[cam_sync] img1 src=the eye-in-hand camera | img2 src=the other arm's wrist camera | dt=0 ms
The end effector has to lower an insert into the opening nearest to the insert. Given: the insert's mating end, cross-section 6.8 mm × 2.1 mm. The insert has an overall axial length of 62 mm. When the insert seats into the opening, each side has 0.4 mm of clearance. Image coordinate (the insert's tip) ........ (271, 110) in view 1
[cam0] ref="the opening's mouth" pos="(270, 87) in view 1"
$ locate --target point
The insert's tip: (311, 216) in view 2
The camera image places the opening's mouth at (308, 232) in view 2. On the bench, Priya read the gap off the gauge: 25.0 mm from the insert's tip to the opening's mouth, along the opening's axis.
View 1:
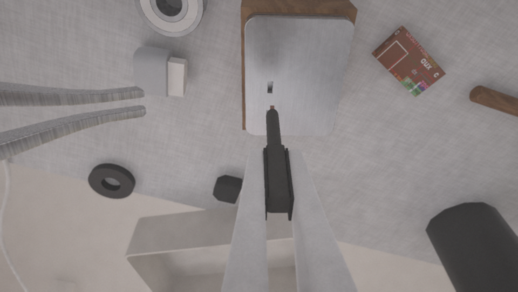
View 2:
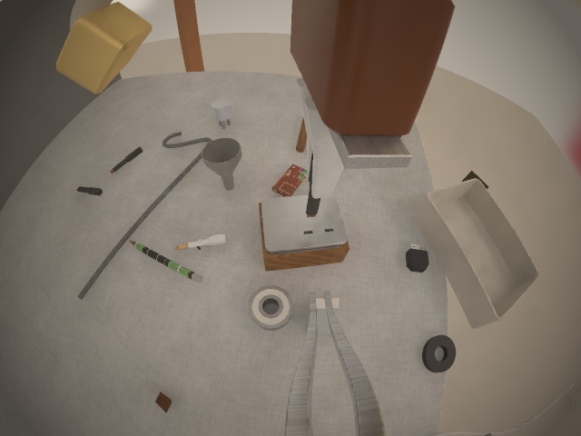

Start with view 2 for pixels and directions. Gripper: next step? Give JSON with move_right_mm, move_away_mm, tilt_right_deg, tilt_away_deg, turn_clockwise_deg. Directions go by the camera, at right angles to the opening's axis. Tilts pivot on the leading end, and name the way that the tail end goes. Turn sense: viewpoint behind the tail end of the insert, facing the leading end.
{"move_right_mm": 0.0, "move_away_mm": 0.0, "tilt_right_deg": 0, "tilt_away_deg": 0, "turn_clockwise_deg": 0}
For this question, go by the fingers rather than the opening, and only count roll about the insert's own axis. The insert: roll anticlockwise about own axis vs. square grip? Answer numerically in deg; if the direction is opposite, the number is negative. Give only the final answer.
0
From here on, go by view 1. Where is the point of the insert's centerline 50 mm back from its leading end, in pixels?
(276, 180)
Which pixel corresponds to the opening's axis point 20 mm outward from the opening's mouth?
(271, 105)
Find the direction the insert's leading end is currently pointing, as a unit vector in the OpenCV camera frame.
[-0.01, -0.62, 0.78]
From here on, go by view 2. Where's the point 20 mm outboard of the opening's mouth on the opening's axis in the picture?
(310, 219)
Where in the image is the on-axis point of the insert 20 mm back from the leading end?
(313, 200)
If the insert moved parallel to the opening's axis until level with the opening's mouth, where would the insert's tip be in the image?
(308, 232)
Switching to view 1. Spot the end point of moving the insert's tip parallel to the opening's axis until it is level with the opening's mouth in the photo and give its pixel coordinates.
(270, 87)
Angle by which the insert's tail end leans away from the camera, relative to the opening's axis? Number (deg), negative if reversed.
0
